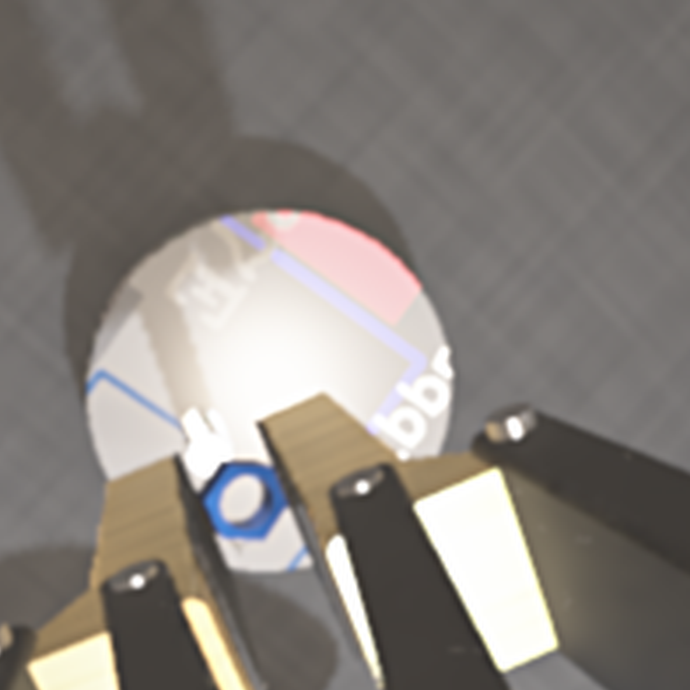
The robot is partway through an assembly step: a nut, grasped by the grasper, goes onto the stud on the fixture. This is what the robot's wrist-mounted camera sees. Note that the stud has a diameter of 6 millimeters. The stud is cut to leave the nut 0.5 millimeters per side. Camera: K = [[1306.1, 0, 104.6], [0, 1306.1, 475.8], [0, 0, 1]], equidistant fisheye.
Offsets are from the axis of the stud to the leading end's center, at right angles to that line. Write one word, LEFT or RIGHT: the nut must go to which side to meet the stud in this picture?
LEFT

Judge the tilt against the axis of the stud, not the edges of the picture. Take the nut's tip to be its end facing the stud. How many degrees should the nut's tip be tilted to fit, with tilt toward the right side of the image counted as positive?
11.5°

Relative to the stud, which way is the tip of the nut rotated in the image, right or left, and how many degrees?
Left, 11.5 degrees

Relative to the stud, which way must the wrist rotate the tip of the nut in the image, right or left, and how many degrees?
Right, 11.5 degrees

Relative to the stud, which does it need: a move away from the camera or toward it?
toward

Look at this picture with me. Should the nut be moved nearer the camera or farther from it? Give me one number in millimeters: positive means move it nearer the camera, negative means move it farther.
+4 mm
